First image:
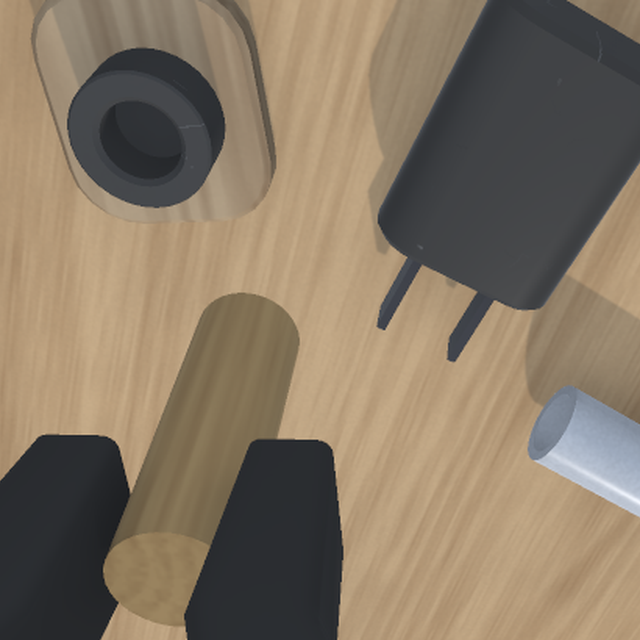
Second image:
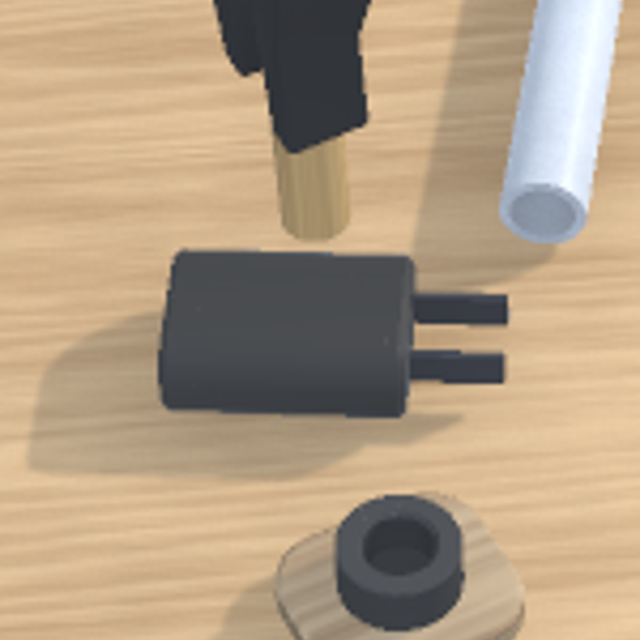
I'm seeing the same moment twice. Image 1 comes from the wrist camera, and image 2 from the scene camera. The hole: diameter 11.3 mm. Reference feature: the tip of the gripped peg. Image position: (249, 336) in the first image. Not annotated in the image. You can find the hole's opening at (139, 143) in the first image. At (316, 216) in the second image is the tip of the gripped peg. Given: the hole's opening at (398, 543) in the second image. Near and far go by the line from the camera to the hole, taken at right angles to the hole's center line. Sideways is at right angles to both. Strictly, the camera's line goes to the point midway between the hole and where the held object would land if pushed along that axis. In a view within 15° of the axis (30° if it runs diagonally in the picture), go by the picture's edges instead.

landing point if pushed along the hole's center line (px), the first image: (319, 144)

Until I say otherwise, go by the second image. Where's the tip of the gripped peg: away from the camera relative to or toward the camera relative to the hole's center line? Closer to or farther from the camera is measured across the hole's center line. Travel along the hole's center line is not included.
away

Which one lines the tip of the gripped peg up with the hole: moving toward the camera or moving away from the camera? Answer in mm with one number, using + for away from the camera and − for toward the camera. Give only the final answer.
-23
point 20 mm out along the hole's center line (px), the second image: (394, 459)

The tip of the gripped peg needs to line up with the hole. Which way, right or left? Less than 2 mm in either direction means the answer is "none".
right

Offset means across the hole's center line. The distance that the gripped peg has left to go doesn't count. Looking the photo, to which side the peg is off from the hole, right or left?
Left
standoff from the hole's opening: 48 mm
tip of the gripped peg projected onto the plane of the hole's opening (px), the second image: (331, 430)
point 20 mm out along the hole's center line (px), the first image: (94, 209)
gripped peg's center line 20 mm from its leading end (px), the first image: (210, 460)
